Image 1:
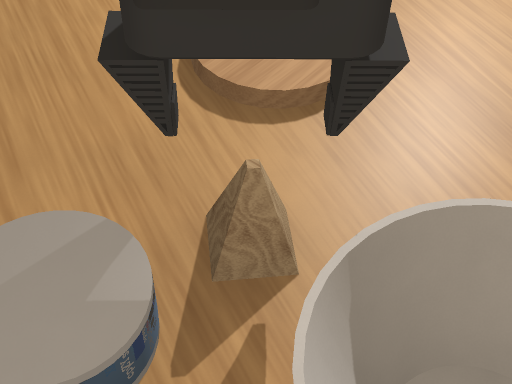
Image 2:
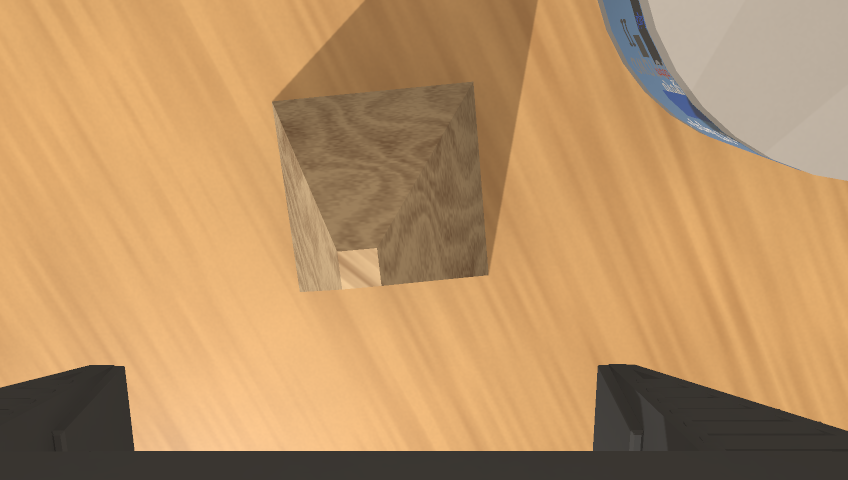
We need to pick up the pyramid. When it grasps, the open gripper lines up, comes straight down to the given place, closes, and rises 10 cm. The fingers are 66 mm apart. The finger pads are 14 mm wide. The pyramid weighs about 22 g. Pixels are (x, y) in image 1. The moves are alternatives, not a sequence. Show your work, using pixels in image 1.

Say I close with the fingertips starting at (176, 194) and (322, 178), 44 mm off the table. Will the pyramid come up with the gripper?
Way in: clear.
The fingers overlap it by 12 mm from their tips.
Width at the pads: 13 mm
Once gripped, the pads press on it about 20° from head-on.
Weight: about 22 g
Center of mass: (251, 222), 1 mm horizontally from the middle of where it's gripped
The pads can hold that.
Answer: Yes

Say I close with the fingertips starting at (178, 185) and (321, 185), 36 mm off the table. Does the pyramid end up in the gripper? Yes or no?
Way in: clear.
The fingers overlap it by 20 mm from their tips.
Width at the pads: 18 mm
Once gripped, the pads press on it about 20° from head-on.
Weight: about 22 g
Center of mass: (251, 222), 4 mm horizontally from the middle of where it's gripped
The pads can hold that.
Answer: Yes

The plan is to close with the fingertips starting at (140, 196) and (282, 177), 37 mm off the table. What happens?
Way in: clear.
The fingers overlap it by 19 mm from their tips.
Width at the pads: 17 mm
Once gripped, the pads press on it about 20° from head-on.
Weight: about 22 g
Center of mass: (251, 222), 5 mm horizontally from the middle of where it's gripped
The pads can hold that.
Answer: It's held firmly, and lifts cleanly.

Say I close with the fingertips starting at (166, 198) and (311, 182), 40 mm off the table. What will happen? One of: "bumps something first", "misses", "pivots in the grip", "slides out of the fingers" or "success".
Way in: clear.
The fingers overlap it by 16 mm from their tips.
Width at the pads: 15 mm
Once gripped, the pads press on it about 20° from head-on.
Weight: about 22 g
Center of mass: (251, 222), 0 mm horizontally from the middle of where it's gripped
The pads can hold that.
Answer: success

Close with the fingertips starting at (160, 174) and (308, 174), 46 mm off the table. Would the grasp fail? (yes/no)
Way in: clear.
The fingers overlap it by 9 mm from their tips.
Width at the pads: 11 mm
Once gripped, the pads press on it about 20° from head-on.
Weight: about 22 g
Center of mass: (251, 222), 1 mm horizontally from the middle of where it's gripped
The pads can hold that.
Answer: no

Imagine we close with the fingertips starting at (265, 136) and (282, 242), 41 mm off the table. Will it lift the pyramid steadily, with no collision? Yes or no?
Way in: clear.
The fingers overlap it by 15 mm from their tips.
Width at the pads: 14 mm
Once gripped, the pads press on it about 20° from head-on.
Weight: about 22 g
Center of mass: (251, 222), 5 mm horizontally from the middle of where it's gripped
The pads can hold that.
Answer: Yes
